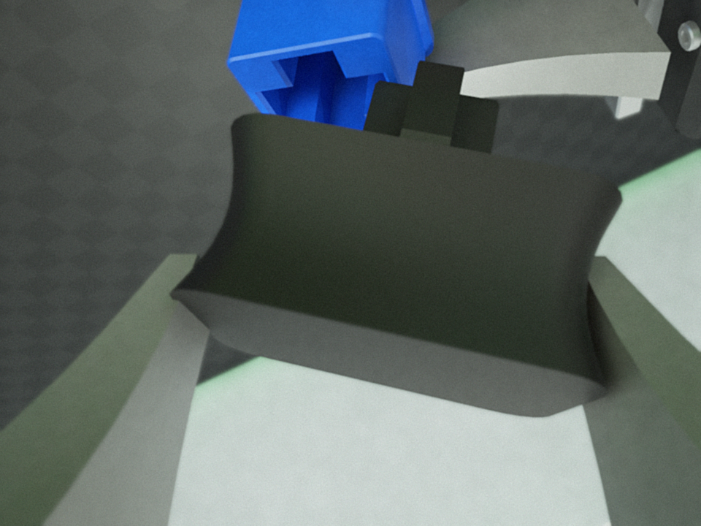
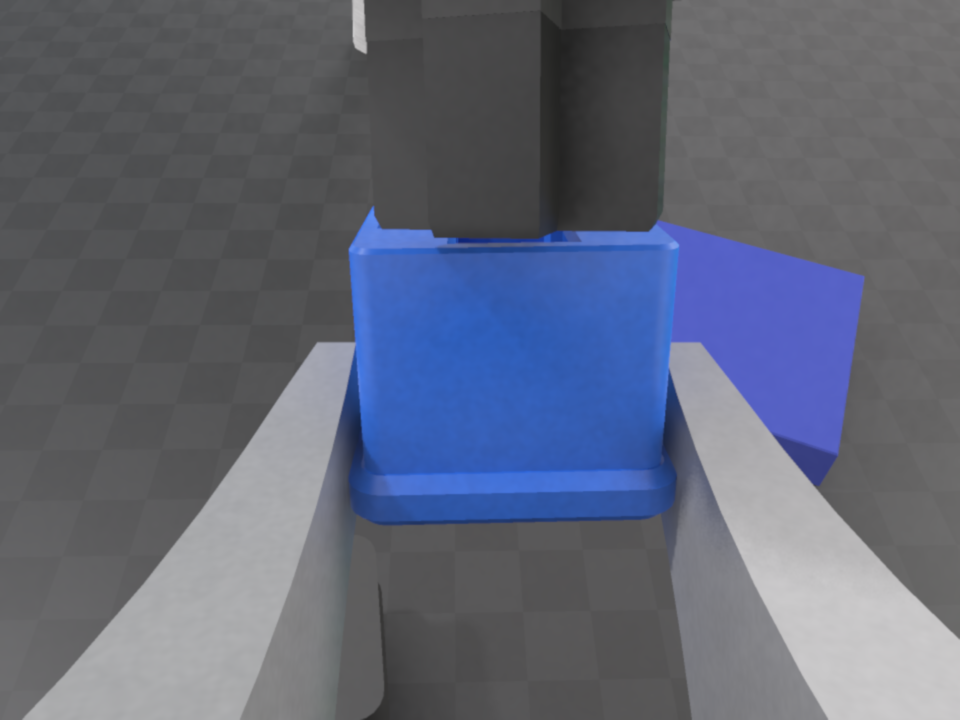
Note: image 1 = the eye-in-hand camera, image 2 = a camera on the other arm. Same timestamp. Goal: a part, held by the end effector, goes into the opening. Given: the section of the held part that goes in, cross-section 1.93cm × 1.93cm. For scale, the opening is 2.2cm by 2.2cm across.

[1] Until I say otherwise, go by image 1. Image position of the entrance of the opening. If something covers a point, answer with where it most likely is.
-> (328, 103)

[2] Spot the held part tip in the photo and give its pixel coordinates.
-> (435, 103)

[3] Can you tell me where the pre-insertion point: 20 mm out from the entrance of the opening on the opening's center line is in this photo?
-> (313, 205)

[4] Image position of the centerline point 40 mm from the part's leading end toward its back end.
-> (382, 344)

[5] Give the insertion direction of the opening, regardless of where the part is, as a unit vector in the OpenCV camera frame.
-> [0.11, -0.91, 0.39]

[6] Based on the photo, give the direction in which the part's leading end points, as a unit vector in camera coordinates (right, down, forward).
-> [0.23, -0.91, 0.35]

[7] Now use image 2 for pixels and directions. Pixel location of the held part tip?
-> (520, 227)

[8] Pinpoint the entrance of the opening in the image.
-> (506, 214)

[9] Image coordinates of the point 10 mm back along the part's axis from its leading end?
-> (519, 77)

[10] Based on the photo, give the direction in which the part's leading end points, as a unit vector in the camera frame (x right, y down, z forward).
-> [0.01, 0.97, 0.23]

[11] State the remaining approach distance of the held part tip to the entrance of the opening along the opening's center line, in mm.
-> 3 mm

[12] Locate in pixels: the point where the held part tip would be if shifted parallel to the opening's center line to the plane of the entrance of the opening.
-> (519, 264)

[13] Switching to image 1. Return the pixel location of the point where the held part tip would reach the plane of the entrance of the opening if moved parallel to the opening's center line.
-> (436, 89)

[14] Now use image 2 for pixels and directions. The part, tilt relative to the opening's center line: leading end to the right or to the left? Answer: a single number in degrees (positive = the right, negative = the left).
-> 0

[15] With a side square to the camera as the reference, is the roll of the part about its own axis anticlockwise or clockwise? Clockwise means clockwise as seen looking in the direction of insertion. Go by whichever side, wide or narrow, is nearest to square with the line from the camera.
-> clockwise

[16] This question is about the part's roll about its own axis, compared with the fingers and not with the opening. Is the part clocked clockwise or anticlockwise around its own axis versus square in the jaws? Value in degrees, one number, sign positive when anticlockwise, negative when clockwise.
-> 1

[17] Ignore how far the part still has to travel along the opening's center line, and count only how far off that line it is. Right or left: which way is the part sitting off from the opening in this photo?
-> right

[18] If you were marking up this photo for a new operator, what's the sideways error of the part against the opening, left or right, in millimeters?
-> Right, 1 mm

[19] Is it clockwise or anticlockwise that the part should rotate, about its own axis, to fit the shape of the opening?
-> anticlockwise

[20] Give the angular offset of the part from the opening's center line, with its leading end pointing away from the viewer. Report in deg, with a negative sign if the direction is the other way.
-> -8

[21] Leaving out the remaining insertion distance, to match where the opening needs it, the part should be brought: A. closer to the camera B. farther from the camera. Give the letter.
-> B

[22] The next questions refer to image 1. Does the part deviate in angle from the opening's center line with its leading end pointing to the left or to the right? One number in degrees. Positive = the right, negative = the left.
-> 7

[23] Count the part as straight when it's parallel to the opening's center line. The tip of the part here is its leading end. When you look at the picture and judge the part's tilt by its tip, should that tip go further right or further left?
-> The tip should go further left.
